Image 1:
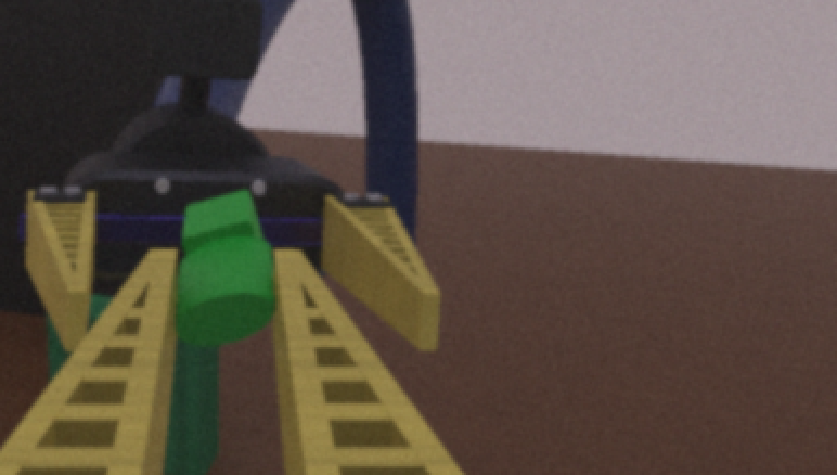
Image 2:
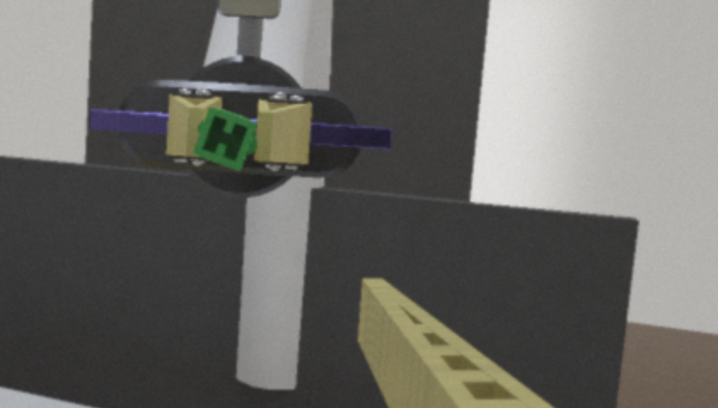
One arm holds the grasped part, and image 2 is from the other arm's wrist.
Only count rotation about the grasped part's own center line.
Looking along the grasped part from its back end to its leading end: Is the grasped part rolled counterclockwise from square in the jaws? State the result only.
yes
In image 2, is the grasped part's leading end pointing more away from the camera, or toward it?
toward
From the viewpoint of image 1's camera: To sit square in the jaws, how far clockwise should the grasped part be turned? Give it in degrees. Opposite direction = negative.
16
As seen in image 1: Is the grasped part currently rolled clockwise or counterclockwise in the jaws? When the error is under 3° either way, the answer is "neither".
counterclockwise
